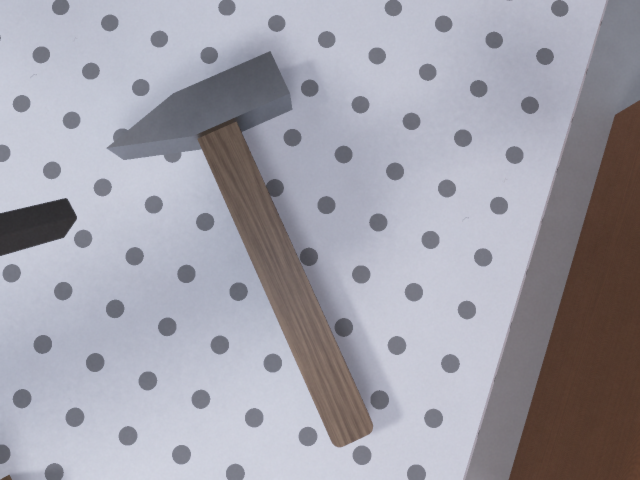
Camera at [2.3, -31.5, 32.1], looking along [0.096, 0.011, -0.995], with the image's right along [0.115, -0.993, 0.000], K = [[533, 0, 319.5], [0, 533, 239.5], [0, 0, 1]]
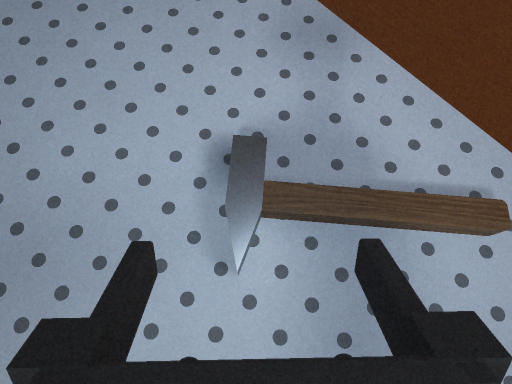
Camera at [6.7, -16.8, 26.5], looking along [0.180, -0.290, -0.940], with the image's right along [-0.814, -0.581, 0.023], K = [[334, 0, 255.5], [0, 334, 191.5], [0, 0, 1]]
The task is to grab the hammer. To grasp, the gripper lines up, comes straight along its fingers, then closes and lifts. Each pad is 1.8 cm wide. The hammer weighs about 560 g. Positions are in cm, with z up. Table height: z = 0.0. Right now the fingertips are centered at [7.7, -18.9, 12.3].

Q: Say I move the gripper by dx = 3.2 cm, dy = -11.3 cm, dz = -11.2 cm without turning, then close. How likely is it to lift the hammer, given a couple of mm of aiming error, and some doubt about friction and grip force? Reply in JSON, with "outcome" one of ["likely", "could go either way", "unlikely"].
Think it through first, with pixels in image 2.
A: Open fingertips: [249, 147] and [348, 147]
Their height above the table: 1.1 cm
Way in: a finger hits the hammer at [248, 170].
Answer: {"outcome": "unlikely"}
